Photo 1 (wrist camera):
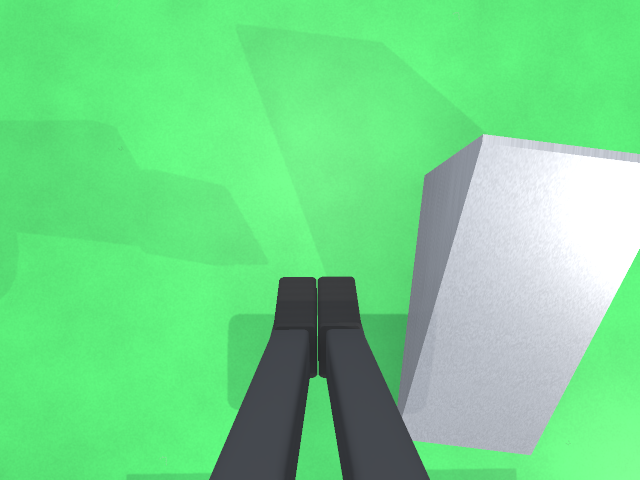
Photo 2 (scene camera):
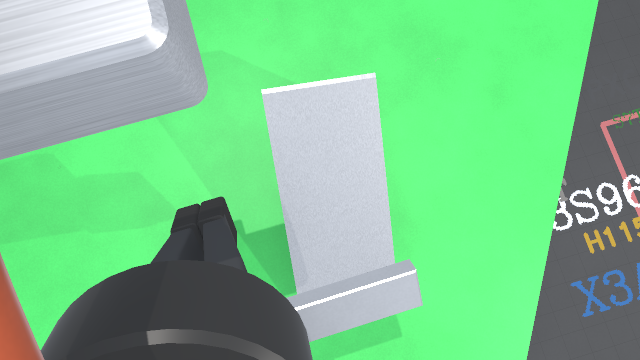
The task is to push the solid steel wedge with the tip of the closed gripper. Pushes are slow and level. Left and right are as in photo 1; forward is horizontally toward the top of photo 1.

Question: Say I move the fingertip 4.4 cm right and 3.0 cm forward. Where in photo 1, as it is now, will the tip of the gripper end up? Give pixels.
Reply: (473, 194)

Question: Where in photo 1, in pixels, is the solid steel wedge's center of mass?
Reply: (501, 276)

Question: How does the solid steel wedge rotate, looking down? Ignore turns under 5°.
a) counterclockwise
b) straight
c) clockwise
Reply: c
